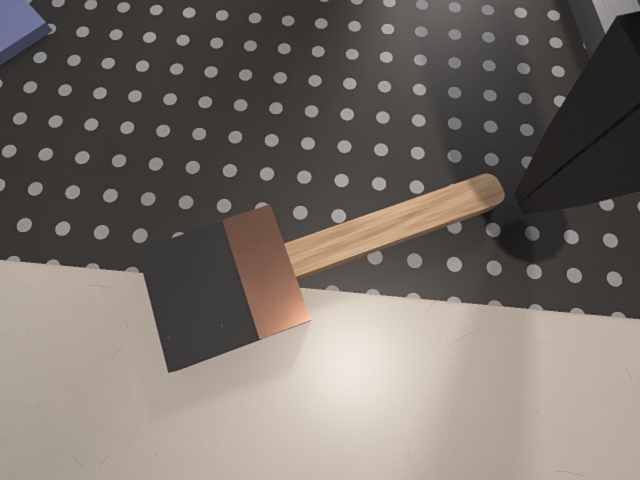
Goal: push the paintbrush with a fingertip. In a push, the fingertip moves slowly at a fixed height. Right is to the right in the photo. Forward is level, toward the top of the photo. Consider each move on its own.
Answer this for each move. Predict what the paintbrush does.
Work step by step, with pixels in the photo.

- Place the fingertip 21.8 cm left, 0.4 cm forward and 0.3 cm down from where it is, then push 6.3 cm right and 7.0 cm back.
Center of mass: (287, 263)
Path: (128, 196) to (235, 329)
Looking along the push, its line passes 4.1 cm right of the center of mass.
Pushing on the right turns it counterclockwise.
Answer: It slides, and turns counterclockwise by about 30° (seen from above).

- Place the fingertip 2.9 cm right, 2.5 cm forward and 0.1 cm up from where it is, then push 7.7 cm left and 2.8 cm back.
Center of mass: (287, 263)
Path: (575, 158) to (440, 206)
Looking along the push, its line passes 0.1 cm right of the center of mass.
That leaves almost no lever to turn it.
Answer: It slides along with almost no turn.
